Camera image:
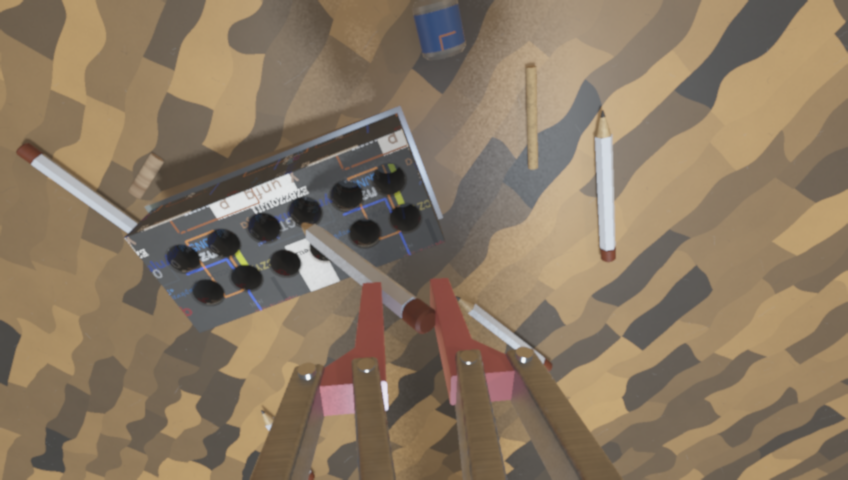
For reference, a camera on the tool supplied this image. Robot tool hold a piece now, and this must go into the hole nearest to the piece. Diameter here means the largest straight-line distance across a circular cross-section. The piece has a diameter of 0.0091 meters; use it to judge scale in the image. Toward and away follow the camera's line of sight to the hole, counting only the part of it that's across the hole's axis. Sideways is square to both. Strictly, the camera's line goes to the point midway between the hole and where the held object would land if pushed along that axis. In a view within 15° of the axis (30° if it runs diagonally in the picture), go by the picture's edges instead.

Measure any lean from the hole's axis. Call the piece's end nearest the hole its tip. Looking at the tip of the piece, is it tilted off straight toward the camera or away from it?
Away

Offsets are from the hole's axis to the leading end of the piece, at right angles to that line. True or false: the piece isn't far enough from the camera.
True

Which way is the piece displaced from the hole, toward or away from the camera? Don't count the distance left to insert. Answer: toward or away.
toward

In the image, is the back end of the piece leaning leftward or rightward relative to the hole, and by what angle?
Rightward, 29°
